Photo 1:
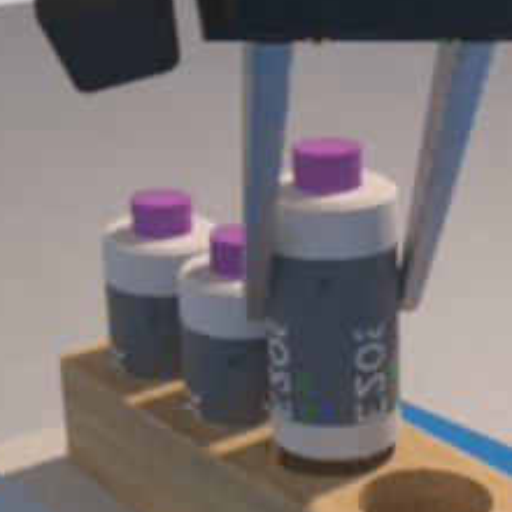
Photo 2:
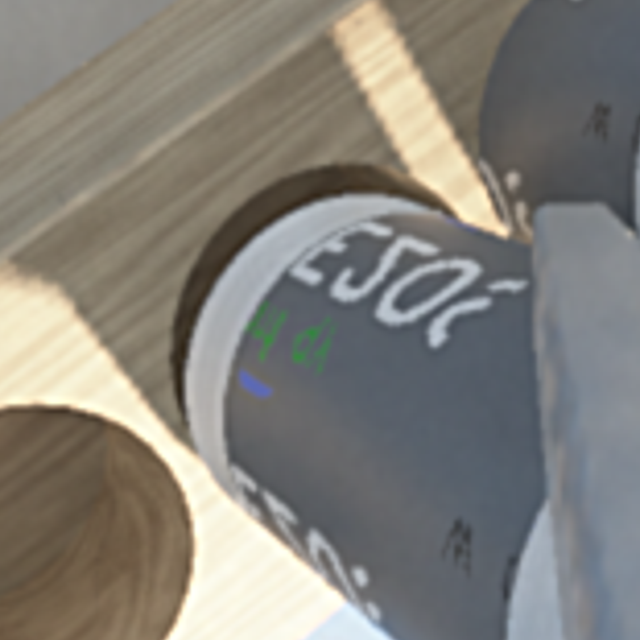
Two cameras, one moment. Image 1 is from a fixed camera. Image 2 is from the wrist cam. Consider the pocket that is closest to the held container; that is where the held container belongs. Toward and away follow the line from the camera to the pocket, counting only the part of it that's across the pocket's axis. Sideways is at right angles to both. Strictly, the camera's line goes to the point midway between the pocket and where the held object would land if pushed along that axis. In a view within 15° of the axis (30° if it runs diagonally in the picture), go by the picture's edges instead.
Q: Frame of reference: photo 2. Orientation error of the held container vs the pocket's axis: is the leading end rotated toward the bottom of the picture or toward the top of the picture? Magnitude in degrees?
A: 2° down

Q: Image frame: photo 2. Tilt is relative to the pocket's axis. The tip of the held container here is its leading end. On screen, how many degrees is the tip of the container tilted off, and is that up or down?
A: 2°, down

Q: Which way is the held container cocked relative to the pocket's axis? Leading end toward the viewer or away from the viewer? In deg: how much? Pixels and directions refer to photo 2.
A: 0°
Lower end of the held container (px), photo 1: (337, 435)
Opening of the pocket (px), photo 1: (330, 446)
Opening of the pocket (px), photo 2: (336, 336)
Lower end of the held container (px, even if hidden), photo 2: (343, 365)
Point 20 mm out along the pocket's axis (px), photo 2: (413, 387)
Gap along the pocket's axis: 4.9 mm
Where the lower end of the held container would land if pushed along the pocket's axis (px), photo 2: (326, 353)
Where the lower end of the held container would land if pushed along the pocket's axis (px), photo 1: (337, 448)
